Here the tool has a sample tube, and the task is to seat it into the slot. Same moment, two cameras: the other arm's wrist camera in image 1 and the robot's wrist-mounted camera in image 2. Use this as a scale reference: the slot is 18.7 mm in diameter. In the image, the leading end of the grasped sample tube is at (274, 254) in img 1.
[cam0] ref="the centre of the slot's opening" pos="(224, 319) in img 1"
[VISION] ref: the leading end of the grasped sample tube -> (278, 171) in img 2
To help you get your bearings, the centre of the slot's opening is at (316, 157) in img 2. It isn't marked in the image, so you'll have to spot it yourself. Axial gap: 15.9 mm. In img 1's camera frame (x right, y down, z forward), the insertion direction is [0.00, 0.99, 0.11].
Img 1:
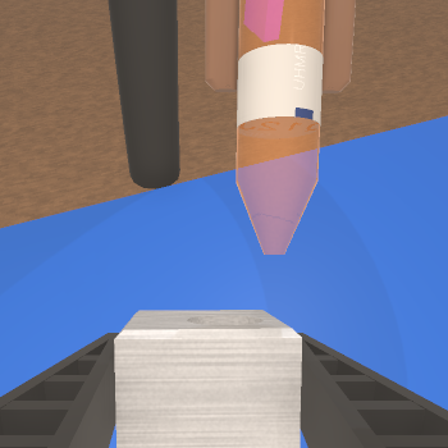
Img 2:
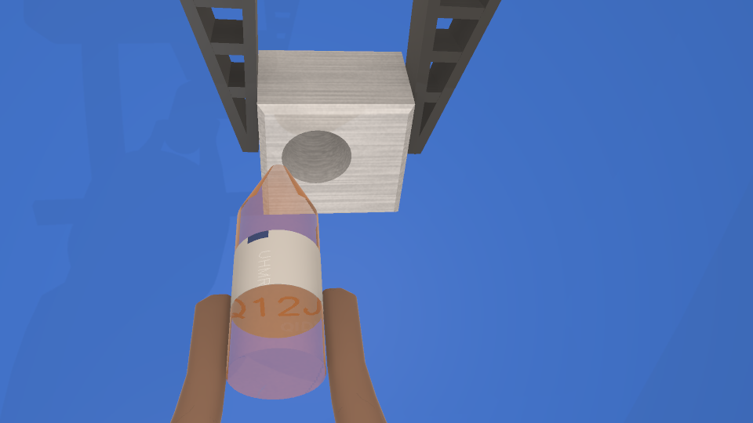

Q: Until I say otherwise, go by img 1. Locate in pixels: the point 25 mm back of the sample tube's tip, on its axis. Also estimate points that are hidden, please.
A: (277, 138)
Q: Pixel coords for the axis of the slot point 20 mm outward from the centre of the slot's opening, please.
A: (225, 238)
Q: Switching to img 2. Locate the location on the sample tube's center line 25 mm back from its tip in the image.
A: (277, 250)
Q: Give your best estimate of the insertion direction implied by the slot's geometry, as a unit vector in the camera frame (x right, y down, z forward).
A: [-0.11, -0.72, 0.69]
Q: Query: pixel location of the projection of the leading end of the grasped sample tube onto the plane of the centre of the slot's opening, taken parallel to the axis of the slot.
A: (278, 129)
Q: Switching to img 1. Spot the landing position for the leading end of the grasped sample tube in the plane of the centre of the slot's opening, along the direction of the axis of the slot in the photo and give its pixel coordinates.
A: (273, 325)
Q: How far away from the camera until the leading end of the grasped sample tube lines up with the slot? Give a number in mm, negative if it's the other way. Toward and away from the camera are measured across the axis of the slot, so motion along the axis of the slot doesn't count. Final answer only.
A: +8
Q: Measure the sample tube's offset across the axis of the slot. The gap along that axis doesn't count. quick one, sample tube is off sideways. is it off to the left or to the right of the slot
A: to the right
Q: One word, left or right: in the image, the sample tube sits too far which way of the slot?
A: right
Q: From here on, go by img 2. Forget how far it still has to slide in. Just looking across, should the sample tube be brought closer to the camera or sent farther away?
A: farther away
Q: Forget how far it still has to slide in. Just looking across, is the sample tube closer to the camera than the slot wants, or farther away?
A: closer
